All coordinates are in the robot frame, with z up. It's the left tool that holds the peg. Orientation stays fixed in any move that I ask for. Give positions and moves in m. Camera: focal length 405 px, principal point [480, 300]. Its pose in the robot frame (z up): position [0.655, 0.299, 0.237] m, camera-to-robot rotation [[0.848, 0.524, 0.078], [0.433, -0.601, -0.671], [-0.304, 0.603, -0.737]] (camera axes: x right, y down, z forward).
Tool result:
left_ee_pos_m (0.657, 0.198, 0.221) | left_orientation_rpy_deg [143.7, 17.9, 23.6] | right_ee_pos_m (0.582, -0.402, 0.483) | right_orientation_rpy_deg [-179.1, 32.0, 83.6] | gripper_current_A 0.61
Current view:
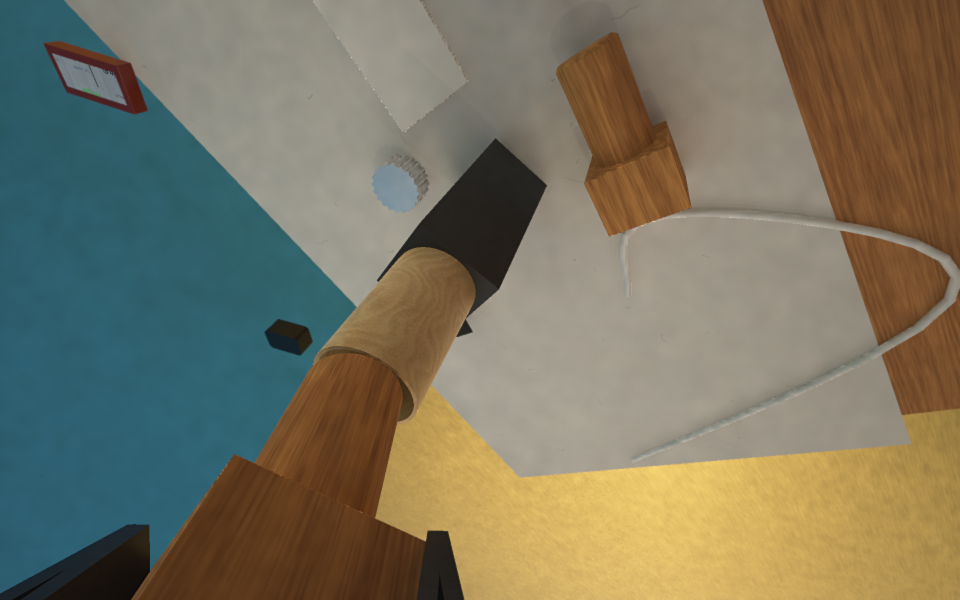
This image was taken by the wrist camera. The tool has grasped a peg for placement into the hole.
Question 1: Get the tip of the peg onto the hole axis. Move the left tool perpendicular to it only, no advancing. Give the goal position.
(0.659, 0.193, 0.221)
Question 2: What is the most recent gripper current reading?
0.61 A
